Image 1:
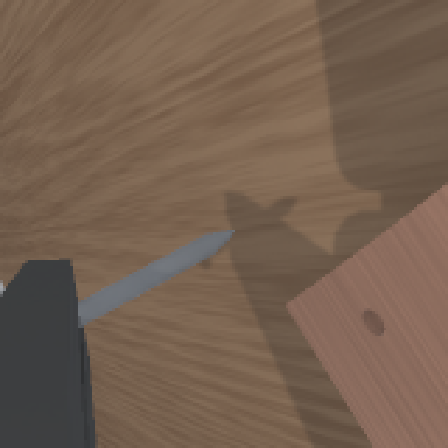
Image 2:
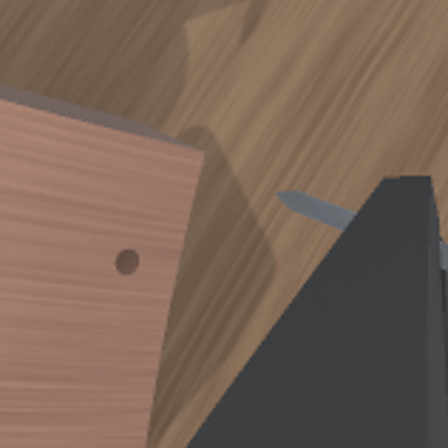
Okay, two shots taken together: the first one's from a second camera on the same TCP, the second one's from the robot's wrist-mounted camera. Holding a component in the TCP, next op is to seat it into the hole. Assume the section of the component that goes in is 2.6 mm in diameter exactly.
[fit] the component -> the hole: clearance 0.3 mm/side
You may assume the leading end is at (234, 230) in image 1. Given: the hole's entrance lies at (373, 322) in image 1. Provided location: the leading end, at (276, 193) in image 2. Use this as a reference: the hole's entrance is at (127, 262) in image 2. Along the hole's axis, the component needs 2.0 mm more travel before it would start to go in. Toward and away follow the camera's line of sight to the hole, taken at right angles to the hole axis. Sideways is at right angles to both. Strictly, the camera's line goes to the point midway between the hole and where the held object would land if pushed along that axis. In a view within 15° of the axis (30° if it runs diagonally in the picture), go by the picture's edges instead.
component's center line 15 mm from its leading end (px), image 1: (133, 285)
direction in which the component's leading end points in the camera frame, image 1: [0.82, -0.39, 0.41]
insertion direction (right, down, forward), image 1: [0.83, -0.37, 0.42]
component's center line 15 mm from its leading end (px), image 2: (351, 222)
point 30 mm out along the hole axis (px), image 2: (273, 368)
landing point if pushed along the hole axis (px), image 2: (268, 189)
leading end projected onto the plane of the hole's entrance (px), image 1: (247, 223)
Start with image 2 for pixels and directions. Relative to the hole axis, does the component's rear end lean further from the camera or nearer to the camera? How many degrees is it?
1° nearer
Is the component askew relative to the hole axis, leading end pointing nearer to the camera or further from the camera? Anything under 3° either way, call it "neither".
neither
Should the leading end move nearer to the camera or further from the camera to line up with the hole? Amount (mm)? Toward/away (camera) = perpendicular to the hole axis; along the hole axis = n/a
14.0 mm nearer
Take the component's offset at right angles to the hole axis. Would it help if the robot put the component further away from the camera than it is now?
No
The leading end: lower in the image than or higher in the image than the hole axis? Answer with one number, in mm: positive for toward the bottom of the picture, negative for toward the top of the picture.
-16.8
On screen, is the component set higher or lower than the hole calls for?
higher
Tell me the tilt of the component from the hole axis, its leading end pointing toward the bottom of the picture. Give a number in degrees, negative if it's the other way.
1
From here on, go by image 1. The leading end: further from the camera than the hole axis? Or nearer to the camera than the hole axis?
further
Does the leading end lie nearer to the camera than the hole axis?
no
